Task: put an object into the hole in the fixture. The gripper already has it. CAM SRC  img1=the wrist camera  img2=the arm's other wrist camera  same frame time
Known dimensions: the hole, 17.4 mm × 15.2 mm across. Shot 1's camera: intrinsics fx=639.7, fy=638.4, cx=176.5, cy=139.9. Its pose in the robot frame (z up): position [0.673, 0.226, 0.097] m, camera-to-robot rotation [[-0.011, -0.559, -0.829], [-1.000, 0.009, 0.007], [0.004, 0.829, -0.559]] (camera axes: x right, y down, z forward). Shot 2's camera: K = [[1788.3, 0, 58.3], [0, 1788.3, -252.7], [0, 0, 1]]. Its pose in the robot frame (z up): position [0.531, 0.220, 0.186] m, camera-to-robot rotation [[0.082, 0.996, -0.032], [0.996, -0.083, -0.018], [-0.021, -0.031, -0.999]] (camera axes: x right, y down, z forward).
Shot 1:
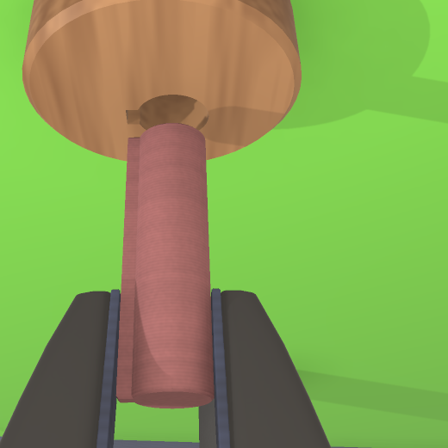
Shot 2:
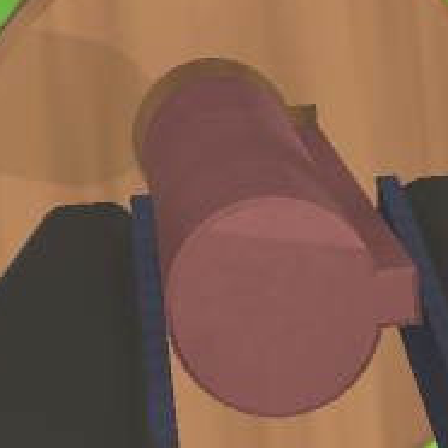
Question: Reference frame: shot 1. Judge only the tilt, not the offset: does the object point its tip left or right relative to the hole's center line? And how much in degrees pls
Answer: 0 degrees
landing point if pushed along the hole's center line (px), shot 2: (214, 139)
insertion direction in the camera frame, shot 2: [0.02, 0.03, 1.00]
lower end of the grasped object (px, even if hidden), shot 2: (219, 151)
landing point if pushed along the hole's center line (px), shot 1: (172, 116)
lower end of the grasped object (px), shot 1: (172, 140)
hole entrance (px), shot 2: (213, 139)
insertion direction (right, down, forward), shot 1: [0.00, -0.83, 0.56]
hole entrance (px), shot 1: (172, 116)
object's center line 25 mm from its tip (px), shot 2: (241, 214)
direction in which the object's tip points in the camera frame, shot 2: [0.02, 0.03, 1.00]
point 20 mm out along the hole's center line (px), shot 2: (229, 185)
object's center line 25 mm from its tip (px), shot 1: (172, 253)
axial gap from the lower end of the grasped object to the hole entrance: 6 mm
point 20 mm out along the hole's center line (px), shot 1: (172, 200)
